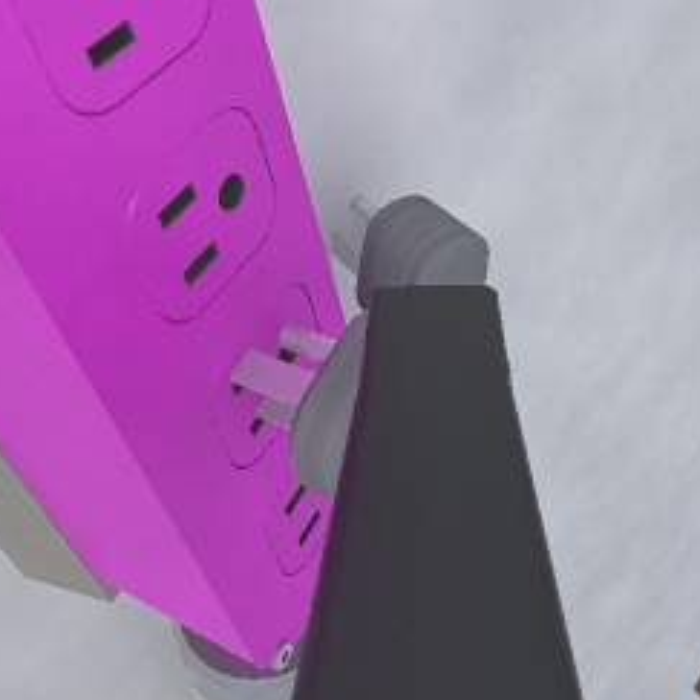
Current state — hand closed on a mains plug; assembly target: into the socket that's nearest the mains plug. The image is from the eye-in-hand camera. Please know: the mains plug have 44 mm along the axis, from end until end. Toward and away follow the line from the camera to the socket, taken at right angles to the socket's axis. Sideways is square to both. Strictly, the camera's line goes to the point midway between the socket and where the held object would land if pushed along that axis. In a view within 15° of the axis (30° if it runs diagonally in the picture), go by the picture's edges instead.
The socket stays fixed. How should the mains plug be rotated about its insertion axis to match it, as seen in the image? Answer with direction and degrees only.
clockwise 7 degrees
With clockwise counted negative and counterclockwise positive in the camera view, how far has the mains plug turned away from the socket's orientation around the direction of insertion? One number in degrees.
+7°
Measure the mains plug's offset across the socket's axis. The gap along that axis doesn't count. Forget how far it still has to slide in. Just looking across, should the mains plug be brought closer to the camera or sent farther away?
farther away
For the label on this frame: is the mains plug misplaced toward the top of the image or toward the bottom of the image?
Top
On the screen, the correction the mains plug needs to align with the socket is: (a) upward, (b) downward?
(b) downward
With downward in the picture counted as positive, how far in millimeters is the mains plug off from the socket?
-2 mm
